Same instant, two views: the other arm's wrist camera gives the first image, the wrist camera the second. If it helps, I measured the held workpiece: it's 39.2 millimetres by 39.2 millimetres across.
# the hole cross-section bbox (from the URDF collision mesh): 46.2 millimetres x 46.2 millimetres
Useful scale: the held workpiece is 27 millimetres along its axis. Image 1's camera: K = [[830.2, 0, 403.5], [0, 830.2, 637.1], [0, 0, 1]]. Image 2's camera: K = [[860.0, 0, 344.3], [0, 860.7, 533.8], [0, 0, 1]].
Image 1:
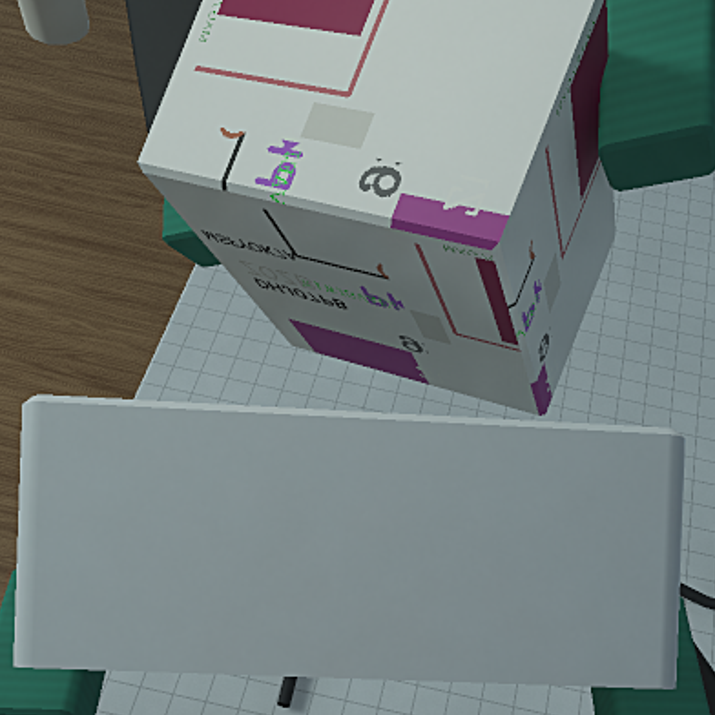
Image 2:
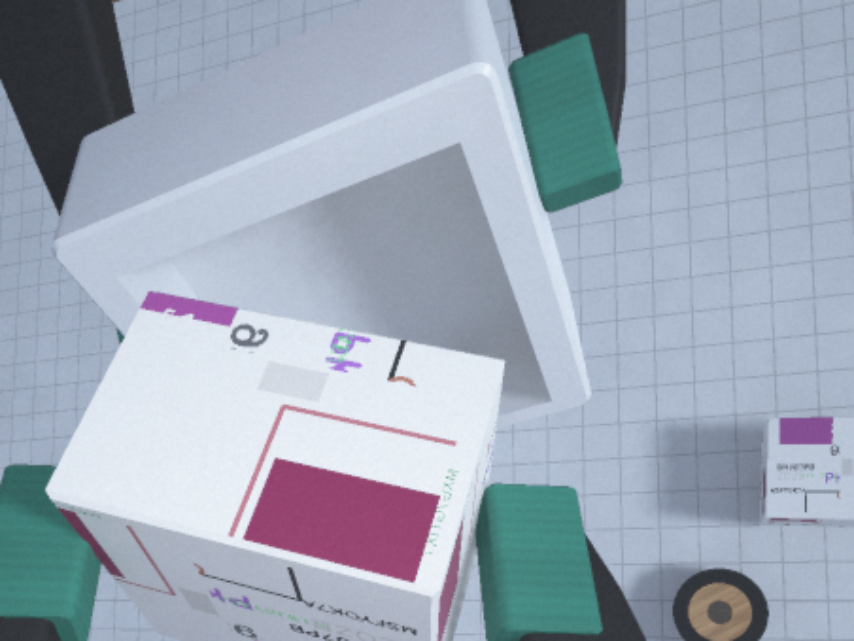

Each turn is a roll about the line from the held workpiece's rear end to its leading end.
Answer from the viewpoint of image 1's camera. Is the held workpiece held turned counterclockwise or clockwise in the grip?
clockwise
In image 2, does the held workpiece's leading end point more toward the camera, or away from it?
away
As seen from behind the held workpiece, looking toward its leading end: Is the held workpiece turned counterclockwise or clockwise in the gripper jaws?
counterclockwise
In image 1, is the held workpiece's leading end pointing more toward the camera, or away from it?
toward
